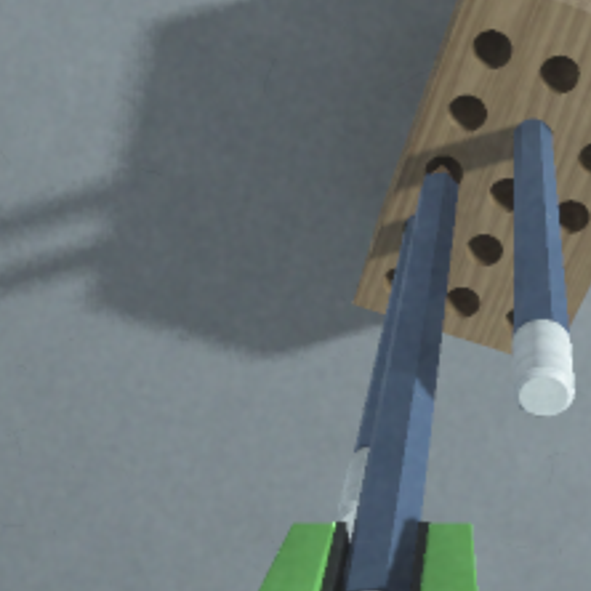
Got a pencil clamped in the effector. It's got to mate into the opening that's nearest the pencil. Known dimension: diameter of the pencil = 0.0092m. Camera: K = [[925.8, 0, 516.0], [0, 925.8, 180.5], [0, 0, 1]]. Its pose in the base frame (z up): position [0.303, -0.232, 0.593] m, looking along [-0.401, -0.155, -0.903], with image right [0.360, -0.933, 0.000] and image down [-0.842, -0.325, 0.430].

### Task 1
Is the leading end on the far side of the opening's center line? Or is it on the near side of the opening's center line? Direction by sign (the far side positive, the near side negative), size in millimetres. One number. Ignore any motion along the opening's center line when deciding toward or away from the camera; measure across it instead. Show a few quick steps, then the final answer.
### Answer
Leading end at [443, 166], opening at [443, 173]
Gap along the axis ≈ 2.9 mm
Pushed straight in, it lands at [443, 161]
Its miss has a component of 11.7 px to the near side
Scale that way ≈ 3.67 px/mm
Offset = 11.7 / 3.67 = 3.2 mm
Answer: -3.2
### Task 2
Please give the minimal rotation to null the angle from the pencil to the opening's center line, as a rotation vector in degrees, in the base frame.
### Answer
[0, 0, 0]
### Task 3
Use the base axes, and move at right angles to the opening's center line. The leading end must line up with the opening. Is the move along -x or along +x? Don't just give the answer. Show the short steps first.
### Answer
Move right ≈ 0.5 mm, along [0.18, -0.98, 0.00]
Move to the far side ≈ 3.2 mm, along [-0.98, -0.18, 0.00]
x: 0.5 × 0.18 + 3.2 × -0.98 = -3.0 mm
Answer: -x
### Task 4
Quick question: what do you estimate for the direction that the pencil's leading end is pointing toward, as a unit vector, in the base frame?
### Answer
[0.00, 0.01, -1.00]
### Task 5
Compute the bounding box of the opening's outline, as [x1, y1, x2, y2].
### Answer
[424, 155, 463, 190]
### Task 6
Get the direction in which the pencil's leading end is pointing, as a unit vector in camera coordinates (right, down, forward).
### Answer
[-0.01, -0.43, 0.90]
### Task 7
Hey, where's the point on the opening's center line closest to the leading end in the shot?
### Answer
[442, 178]
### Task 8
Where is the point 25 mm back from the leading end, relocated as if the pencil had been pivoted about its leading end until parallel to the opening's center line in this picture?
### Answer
[434, 213]
